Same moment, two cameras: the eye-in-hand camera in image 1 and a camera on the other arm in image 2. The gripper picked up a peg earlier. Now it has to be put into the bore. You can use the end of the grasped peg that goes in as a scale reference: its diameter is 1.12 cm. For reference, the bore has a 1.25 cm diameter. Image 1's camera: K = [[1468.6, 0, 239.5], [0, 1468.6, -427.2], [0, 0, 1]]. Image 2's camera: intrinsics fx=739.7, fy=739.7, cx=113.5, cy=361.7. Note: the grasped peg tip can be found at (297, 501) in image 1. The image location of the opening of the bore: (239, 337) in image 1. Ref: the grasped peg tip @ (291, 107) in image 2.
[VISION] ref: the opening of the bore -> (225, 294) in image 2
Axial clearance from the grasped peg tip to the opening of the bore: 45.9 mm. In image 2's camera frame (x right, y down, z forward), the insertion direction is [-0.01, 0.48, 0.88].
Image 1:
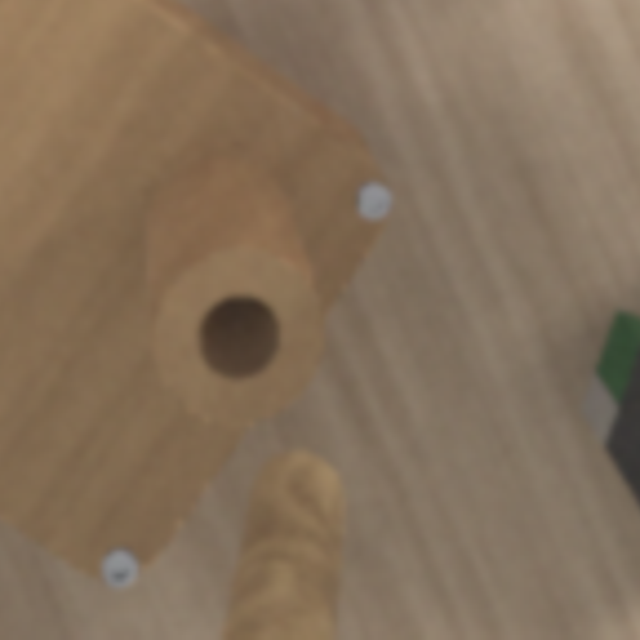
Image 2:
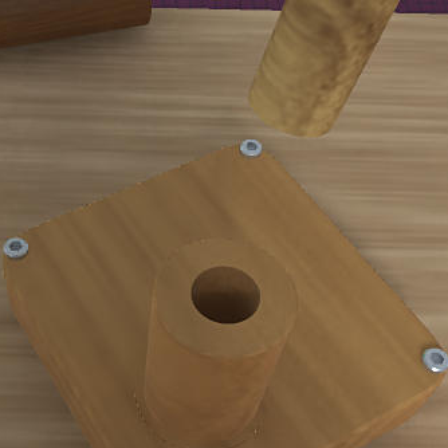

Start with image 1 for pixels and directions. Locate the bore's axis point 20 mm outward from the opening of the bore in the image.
(253, 408)
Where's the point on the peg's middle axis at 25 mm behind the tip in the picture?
(282, 615)
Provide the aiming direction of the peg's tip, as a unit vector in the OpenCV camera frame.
[0.10, 0.16, 0.98]
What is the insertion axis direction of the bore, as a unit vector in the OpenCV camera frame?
[-0.09, 0.03, 1.00]
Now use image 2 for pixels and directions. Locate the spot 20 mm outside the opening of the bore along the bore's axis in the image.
(243, 222)
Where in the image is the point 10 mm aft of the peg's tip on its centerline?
(326, 32)
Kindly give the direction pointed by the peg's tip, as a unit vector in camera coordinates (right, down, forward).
[-0.21, 0.58, 0.79]
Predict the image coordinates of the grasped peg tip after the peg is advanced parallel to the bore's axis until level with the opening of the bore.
(234, 311)
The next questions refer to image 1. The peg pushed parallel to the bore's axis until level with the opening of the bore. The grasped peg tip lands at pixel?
(257, 318)
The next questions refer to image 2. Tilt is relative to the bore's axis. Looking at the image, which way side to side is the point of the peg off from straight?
Left
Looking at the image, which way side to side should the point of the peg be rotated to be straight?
Right
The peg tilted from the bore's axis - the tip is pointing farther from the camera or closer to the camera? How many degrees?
Closer, 10°
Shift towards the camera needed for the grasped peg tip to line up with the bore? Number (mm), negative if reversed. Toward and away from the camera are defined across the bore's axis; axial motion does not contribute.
-3
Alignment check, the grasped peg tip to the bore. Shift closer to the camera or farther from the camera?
Farther
